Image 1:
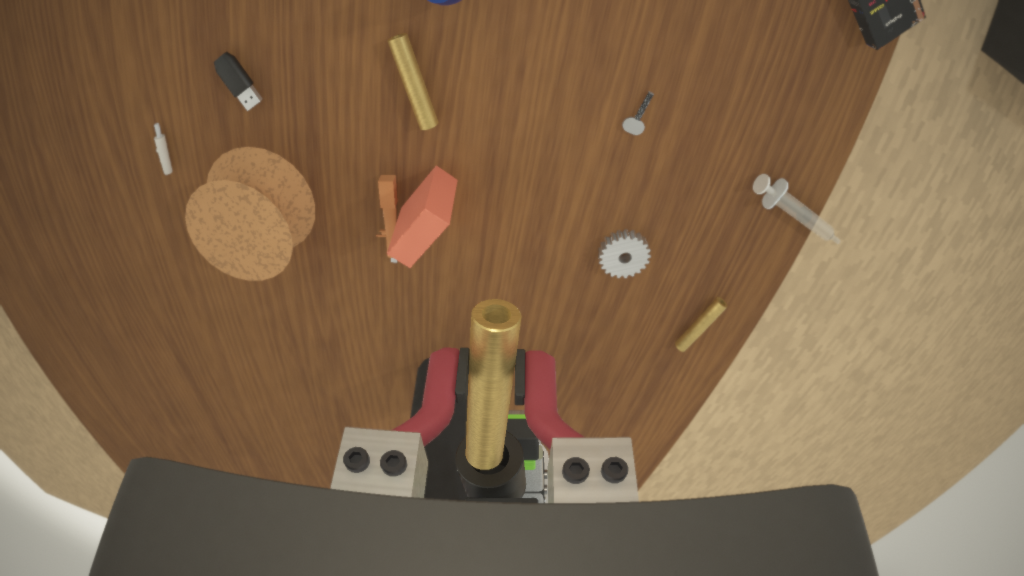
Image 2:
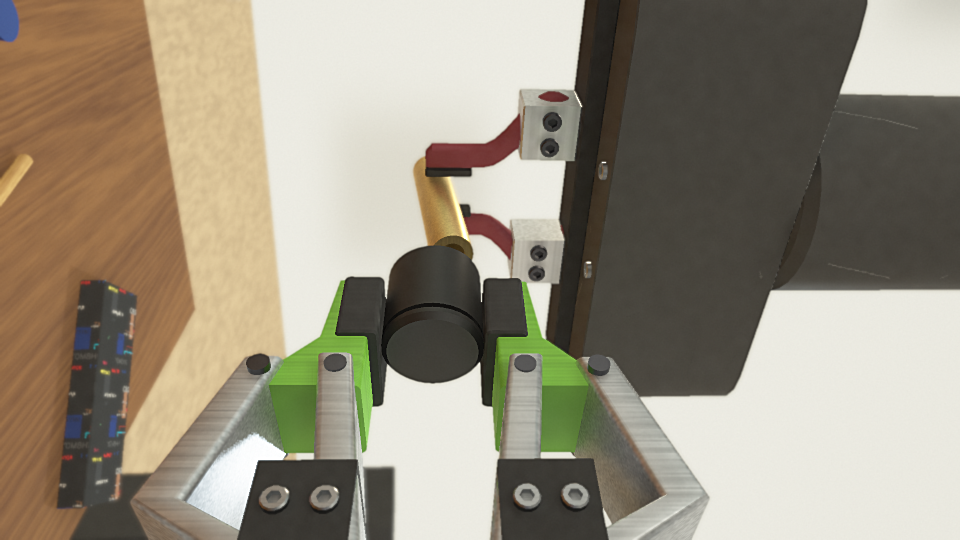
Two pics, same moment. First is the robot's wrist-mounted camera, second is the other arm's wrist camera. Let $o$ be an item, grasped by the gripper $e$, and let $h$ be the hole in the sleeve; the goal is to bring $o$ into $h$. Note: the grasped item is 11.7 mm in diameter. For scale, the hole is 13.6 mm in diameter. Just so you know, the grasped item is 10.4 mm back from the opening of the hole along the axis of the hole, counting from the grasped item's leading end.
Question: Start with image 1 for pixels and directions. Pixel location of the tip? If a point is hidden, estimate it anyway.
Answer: [484, 454]
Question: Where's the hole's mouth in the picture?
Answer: [489, 456]
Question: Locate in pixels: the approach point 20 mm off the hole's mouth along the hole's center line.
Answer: [482, 427]
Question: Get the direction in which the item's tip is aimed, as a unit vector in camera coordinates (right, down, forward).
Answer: [-0.09, 0.79, 0.60]
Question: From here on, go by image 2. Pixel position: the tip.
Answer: [452, 255]
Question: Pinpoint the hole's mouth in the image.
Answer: [434, 281]
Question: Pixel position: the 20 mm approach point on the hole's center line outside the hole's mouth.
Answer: [436, 234]
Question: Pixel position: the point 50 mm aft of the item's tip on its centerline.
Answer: [432, 180]
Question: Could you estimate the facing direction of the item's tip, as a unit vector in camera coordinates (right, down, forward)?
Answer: [0.17, 0.51, -0.84]
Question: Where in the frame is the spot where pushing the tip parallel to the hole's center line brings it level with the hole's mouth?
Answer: [452, 280]
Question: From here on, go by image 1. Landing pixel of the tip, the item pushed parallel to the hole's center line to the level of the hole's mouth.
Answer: [487, 468]
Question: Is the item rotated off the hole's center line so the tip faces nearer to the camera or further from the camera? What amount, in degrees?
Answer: nearer, 5°
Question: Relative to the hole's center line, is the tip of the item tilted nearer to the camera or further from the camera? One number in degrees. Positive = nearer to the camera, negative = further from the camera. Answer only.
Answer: 5
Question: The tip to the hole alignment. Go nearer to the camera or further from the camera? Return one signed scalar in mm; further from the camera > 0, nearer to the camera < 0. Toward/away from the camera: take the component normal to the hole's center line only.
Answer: 4.1
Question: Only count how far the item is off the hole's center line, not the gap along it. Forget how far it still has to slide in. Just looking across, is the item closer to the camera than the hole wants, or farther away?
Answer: closer
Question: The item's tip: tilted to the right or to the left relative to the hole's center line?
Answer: left
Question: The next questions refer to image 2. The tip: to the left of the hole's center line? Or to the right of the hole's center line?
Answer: right
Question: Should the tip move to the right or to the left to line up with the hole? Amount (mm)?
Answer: left, 4.3 mm
